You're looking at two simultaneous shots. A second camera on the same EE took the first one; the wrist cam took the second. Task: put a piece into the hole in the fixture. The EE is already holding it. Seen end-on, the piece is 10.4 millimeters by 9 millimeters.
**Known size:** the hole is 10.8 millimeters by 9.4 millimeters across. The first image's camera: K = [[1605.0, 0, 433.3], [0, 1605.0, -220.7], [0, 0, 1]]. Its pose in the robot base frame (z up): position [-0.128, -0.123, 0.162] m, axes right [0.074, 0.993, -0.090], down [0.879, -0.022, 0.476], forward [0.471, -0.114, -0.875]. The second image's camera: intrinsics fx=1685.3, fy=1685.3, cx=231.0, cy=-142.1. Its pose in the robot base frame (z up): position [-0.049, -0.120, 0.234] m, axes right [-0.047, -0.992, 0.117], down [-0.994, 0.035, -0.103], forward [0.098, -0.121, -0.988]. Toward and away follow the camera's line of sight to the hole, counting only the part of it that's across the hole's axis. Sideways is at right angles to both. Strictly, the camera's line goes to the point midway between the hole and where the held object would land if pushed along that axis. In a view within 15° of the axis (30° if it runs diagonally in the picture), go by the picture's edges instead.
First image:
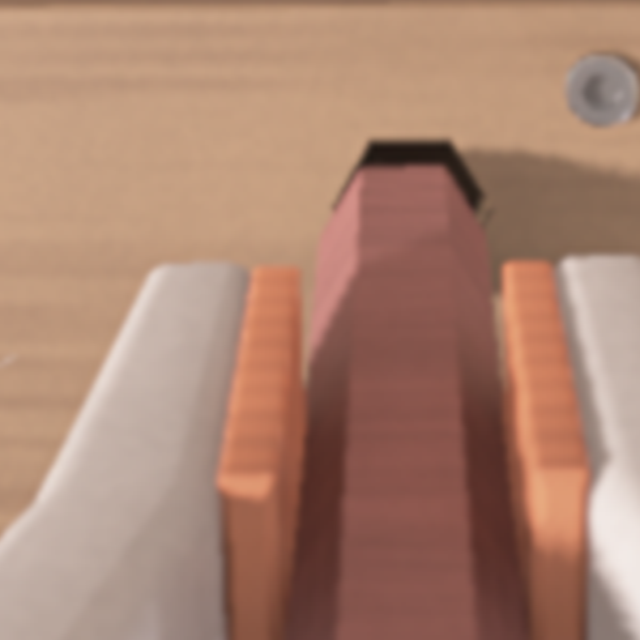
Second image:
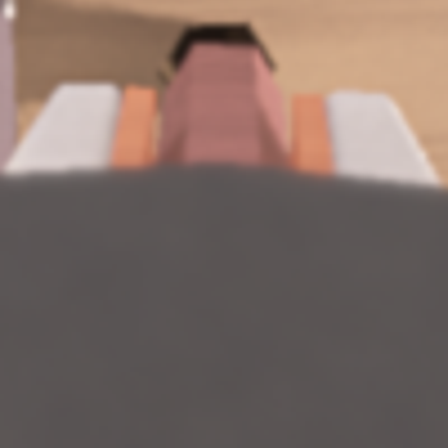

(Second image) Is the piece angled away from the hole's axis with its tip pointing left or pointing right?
Right

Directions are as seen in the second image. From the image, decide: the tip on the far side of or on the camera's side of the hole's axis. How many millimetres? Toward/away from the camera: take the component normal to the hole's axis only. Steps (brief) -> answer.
The second image: tip at [224, 95], hole at [217, 70]
The first image: tip at [402, 232], hole at [412, 209]
Let g be the gap along the axis, d the offset away from the second image's camera, and s the offset to the right in the second image
s ≈ 0.0 mm
In the second image it looks 2.2 mm out along the axis: 0.47 g + 0.88 d = 2.2
In the first image it looks 1.5 mm out along the axis: 0.33 g - 0.76 d + 0.56 s = 1.5
Solving: g = 4.6 mm, d = 0.0 mm
Answer: 0.0 mm

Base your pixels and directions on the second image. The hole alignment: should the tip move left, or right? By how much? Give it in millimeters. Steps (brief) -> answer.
Tip at [224, 95], hole at [217, 70]
Gap along the axis ≈ 4.7 mm
Pushed straight in, it lands at [217, 70]
Its miss has a component of 0.1 px left
Scale that way ≈ 11.2 px/mm
Offset = 0.1 / 11.2 = 0.0 mm
Answer: 0.0 mm

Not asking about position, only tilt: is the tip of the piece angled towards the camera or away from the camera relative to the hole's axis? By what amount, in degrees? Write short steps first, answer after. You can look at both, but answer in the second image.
If it were straight, the piece would be seen about 29° from end-on
It's seen about 19° from end-on
Its back end leans 29 - 19 = 10° towards the camera, so its tip points away from the camera
Answer: Away, 10°
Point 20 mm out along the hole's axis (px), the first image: [365, 326]
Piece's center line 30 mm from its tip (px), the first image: [406, 552]
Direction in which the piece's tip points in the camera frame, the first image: [-0.02, -0.20, 0.98]
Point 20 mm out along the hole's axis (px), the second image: [247, 186]
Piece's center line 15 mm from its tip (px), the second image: [222, 157]
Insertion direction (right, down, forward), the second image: [-0.13, -0.34, 0.93]
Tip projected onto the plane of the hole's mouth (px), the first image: [412, 208]
